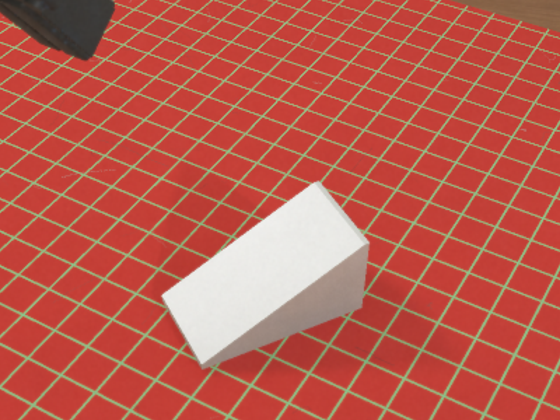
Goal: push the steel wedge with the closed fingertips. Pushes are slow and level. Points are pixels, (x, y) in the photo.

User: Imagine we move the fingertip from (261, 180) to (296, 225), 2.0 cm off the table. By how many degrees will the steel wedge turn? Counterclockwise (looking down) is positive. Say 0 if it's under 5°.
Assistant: -16
